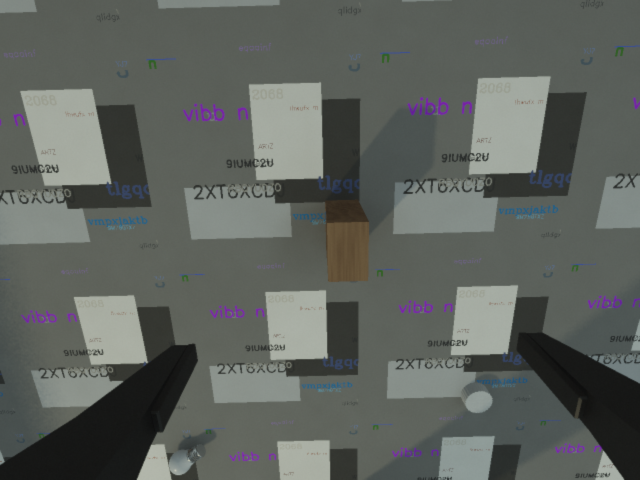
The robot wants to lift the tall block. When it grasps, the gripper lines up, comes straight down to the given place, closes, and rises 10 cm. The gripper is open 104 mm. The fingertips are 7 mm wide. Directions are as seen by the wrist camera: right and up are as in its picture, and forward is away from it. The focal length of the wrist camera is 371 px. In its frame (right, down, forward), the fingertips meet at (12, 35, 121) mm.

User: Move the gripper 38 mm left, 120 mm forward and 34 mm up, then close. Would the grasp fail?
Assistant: Yes.

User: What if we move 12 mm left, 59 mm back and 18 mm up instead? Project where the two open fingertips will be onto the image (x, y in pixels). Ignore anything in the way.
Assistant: (7, 348) and (631, 327)

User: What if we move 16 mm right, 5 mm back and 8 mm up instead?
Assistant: (242, 329) and (574, 318)
